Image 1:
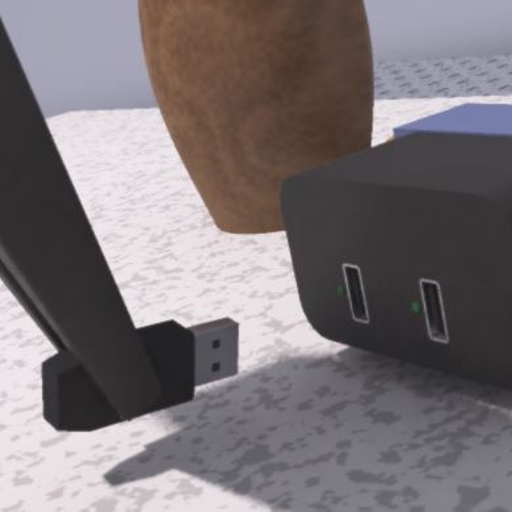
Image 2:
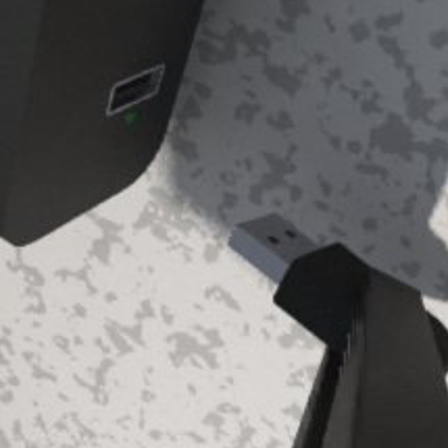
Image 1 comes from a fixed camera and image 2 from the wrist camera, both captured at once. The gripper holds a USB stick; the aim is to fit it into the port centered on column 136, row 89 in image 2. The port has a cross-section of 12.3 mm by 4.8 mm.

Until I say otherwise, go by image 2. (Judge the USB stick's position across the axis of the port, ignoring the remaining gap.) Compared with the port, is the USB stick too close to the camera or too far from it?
Too far
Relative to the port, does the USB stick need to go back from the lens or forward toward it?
Forward toward the lens, 13.3 mm.
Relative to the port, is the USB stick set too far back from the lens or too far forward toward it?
Too far back from the lens, 13.3 mm.
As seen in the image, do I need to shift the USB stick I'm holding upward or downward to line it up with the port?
upward
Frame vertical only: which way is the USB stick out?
Toward the bottom
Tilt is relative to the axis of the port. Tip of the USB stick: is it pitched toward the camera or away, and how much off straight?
Away, 6°
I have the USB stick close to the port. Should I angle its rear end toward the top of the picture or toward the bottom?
Top
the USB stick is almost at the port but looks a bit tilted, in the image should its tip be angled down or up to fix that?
its tip should be angled down.
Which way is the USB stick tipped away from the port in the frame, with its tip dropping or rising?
rising
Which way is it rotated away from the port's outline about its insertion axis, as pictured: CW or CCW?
CW
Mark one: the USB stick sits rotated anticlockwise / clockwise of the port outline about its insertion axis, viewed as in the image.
clockwise
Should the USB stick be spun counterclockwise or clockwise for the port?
Counterclockwise
